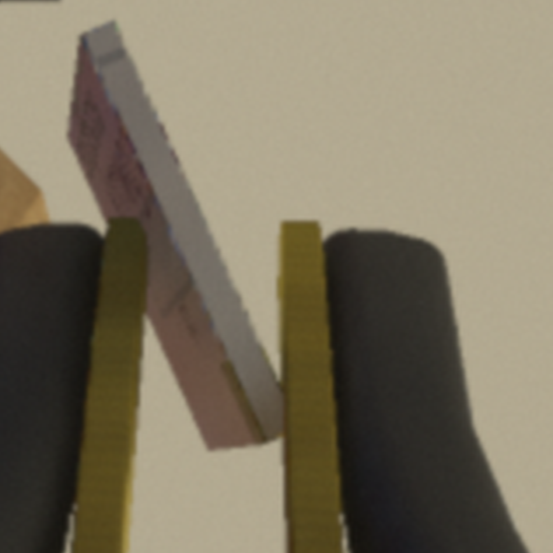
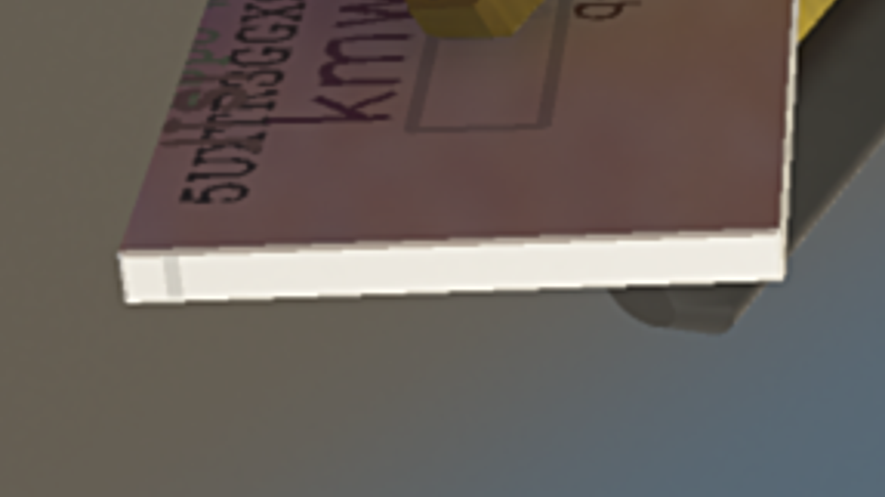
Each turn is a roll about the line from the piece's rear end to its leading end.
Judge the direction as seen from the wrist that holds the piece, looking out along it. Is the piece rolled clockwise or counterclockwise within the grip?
counterclockwise
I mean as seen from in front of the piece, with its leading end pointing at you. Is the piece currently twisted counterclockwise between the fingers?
no
